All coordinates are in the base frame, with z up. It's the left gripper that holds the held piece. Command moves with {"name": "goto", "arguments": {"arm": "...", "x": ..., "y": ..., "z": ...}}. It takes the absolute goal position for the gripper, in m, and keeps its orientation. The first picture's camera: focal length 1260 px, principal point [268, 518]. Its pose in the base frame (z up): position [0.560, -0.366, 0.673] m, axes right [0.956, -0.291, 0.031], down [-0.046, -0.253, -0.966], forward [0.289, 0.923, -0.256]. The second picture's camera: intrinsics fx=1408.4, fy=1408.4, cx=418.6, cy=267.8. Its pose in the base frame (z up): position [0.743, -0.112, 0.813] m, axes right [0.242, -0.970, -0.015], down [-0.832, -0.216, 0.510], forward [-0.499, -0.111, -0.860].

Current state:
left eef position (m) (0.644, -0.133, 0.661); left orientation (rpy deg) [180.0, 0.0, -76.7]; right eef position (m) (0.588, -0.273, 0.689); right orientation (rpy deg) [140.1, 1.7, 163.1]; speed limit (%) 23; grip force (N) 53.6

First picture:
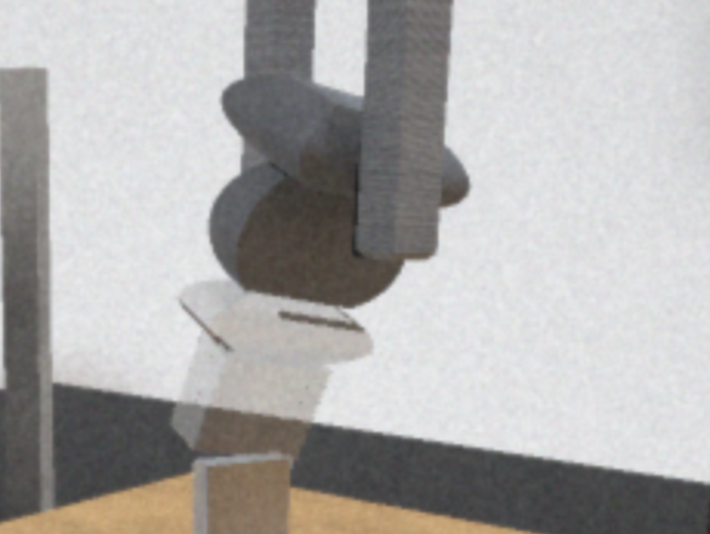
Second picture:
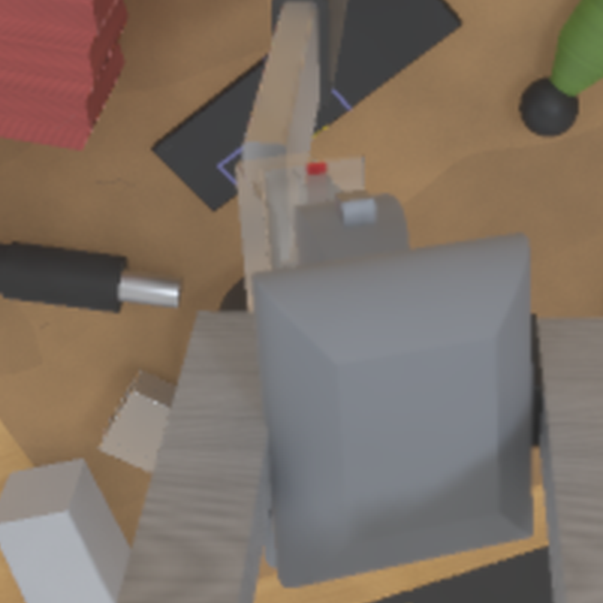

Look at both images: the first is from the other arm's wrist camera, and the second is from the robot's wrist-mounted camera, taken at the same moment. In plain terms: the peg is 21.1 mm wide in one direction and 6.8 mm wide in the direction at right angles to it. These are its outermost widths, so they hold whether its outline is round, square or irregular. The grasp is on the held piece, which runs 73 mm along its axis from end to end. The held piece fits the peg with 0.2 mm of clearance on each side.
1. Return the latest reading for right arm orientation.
[140.1, 1.7, 163.1]
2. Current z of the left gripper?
0.661
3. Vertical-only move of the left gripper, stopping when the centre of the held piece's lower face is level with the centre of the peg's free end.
{"name": "goto", "arguments": {"arm": "left", "x": 0.644, "y": -0.133, "z": 0.657}}
